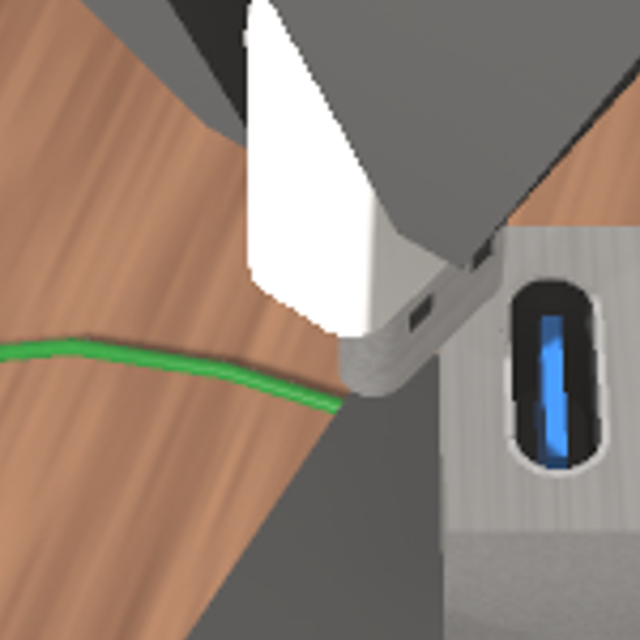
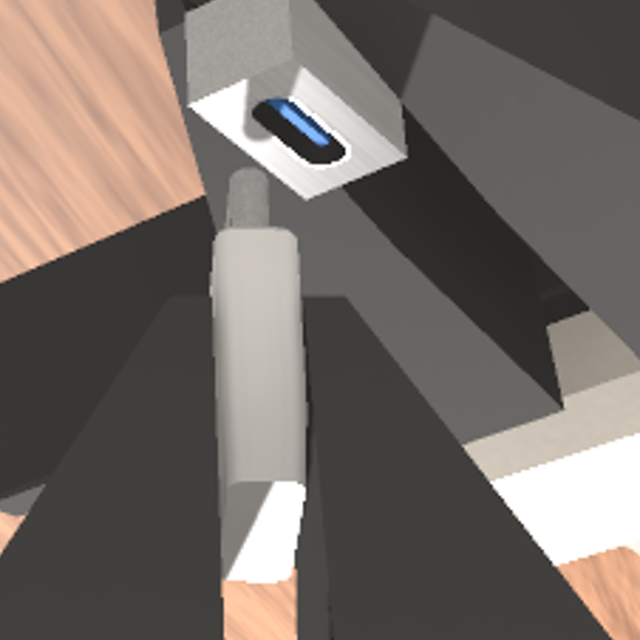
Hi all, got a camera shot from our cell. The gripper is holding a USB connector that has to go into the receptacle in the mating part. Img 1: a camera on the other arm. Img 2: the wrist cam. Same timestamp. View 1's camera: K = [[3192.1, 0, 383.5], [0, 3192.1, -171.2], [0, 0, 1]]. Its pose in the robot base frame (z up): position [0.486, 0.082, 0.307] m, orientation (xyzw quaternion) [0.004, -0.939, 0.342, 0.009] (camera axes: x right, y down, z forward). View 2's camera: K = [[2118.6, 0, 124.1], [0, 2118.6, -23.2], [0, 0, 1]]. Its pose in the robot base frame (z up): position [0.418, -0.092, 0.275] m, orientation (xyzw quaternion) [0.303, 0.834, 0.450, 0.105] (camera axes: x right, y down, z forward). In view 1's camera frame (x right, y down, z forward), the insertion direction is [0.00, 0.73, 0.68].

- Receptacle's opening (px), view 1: x=554, y=371
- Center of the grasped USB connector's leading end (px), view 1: x=422, y=327
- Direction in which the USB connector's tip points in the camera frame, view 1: [-0.01, 0.76, 0.65]
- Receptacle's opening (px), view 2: x=299, y=131
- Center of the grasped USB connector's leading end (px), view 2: x=245, y=201
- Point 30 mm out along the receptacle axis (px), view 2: x=330, y=540
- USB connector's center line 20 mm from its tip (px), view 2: x=257, y=460
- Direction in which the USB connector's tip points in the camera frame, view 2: [0.00, -0.74, 0.67]
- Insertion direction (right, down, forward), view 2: [-0.01, -0.76, 0.65]
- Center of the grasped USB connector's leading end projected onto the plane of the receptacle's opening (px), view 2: x=243, y=161
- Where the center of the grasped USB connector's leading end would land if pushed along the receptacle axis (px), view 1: x=421, y=383
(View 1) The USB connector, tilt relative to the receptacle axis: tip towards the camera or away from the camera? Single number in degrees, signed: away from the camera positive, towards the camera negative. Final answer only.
-2
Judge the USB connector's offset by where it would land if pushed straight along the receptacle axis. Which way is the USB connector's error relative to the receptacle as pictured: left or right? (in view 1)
Left
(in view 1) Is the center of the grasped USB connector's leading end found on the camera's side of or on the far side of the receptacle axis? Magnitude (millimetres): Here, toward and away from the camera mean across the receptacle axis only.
Camera's side, 0.8 mm
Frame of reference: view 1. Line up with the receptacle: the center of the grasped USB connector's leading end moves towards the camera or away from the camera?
Away
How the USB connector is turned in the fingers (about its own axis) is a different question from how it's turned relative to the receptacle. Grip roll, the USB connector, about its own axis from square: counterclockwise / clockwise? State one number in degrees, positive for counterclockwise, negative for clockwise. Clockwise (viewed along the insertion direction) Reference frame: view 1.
-2
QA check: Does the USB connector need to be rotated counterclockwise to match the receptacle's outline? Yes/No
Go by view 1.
Yes
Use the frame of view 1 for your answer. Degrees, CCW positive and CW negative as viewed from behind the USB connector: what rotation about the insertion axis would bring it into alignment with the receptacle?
39°
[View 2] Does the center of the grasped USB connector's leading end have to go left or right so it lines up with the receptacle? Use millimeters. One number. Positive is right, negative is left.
4.0
